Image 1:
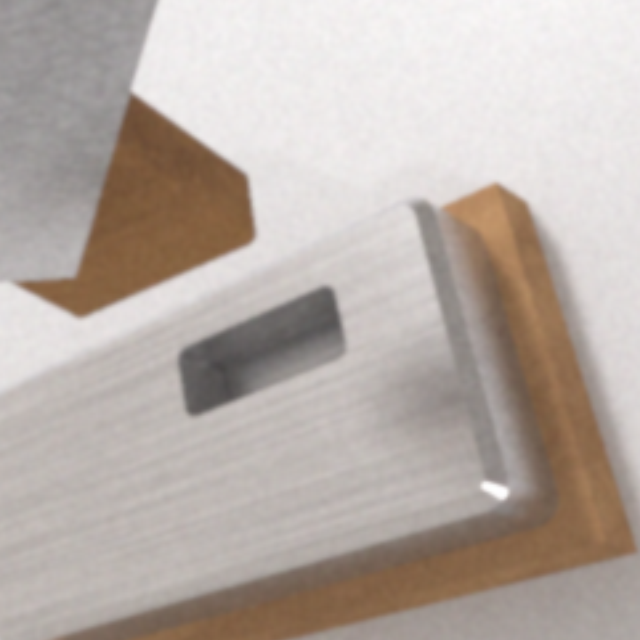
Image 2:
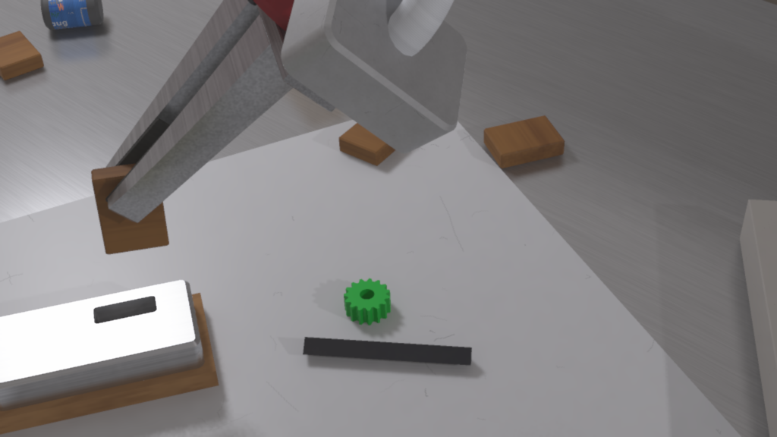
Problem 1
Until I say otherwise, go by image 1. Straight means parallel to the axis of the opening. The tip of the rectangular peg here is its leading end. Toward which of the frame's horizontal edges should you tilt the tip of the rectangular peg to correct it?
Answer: Toward the top edge

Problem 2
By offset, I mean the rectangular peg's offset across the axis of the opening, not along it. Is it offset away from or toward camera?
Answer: Toward

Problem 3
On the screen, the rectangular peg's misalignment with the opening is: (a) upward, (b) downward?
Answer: (a) upward

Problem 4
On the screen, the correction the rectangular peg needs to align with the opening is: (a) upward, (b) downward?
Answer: (b) downward

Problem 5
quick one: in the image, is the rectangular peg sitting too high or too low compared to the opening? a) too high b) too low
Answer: a
